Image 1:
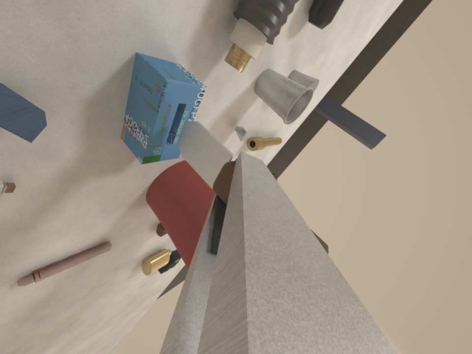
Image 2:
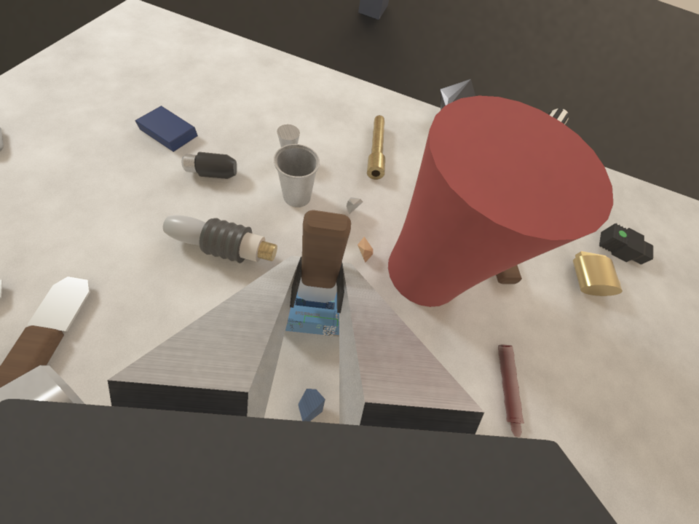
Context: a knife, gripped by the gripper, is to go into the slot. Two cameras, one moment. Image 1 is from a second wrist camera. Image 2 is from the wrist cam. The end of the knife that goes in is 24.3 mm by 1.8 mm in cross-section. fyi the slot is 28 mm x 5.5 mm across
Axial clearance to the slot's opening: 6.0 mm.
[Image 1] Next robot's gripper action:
It's lined up and straight, so guide it straight in.
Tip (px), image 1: [181, 131]
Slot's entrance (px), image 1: [175, 125]
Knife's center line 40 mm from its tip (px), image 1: [226, 177]
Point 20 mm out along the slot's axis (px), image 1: [196, 146]
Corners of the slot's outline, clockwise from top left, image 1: [178, 103], [186, 104], [172, 144], [165, 144]
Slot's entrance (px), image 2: [315, 303]
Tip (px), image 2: [315, 301]
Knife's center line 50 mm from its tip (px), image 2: [320, 269]
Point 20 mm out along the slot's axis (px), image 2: [316, 293]
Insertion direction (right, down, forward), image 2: [-0.15, 0.46, 0.88]
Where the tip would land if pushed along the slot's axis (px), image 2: [315, 303]
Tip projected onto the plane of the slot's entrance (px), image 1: [175, 125]
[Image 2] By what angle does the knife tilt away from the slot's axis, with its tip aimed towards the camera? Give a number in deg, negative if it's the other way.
0
